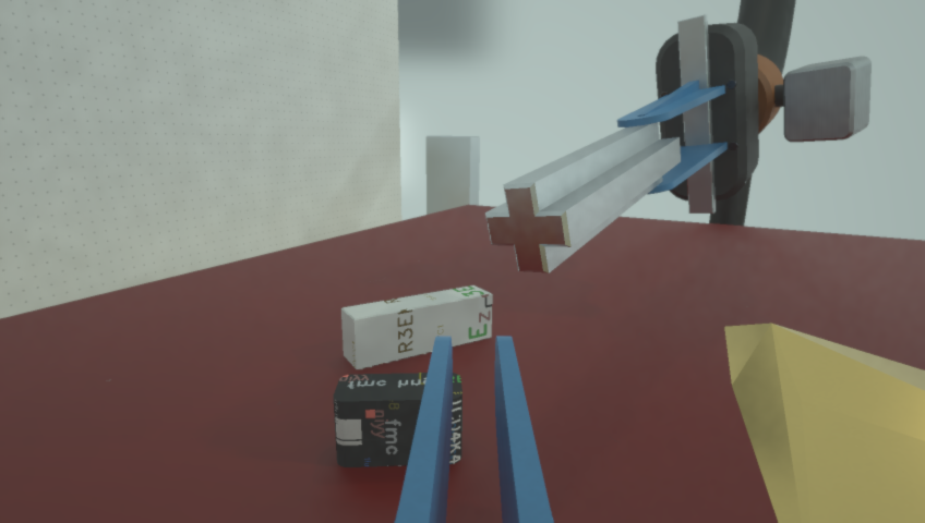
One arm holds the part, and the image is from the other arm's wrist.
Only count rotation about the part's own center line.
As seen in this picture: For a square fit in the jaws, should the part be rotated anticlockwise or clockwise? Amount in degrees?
0 deg
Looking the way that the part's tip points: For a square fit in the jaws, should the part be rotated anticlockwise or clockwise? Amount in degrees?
0 deg
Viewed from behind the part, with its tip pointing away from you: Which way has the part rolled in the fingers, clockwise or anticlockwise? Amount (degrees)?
0 deg
